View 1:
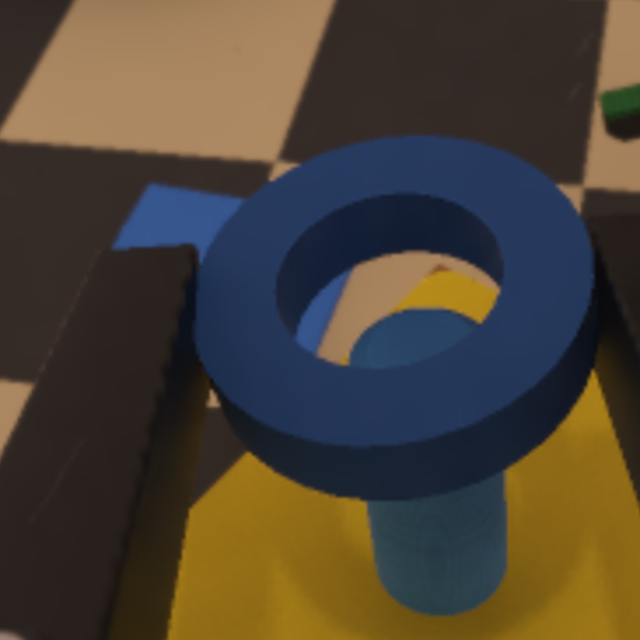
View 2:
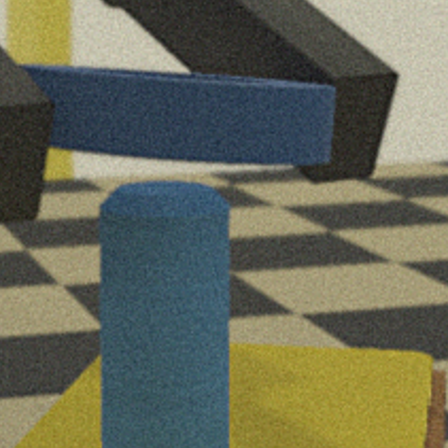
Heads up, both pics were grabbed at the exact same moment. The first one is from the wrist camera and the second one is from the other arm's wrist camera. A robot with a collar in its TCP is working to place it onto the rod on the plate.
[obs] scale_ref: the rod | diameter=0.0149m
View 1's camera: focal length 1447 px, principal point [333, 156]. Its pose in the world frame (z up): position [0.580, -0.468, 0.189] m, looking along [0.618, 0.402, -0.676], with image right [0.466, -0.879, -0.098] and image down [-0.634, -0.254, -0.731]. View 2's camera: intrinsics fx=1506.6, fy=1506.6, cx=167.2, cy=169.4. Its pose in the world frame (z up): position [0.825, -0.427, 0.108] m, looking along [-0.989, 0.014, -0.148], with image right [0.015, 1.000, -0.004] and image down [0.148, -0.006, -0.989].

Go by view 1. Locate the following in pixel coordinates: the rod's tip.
[423, 351]
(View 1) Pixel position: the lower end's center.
[402, 334]
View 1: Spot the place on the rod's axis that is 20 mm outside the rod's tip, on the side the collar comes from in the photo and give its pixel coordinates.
[409, 203]
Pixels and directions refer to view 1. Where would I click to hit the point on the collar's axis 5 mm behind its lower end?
[393, 300]
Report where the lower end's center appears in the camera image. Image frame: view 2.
[171, 148]
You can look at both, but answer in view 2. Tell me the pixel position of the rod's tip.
[164, 187]
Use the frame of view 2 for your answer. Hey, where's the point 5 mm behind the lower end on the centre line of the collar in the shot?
[175, 105]
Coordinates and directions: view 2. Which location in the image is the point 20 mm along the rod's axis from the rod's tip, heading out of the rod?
[163, 10]
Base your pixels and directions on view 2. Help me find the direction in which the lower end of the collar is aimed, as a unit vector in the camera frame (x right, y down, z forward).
[-0.07, 0.99, 0.09]
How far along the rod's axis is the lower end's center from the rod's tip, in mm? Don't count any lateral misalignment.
4.2 mm
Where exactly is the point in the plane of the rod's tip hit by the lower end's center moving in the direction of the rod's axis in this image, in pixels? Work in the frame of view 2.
[172, 185]
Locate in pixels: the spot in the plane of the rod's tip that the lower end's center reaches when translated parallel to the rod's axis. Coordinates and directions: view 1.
[405, 363]
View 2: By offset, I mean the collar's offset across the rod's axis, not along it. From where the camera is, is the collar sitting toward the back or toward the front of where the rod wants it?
back
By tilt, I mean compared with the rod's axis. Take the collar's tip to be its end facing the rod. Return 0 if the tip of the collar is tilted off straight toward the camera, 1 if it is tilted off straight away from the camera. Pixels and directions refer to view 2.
0
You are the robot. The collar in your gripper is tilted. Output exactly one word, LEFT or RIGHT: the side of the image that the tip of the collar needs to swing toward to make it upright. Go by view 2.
RIGHT
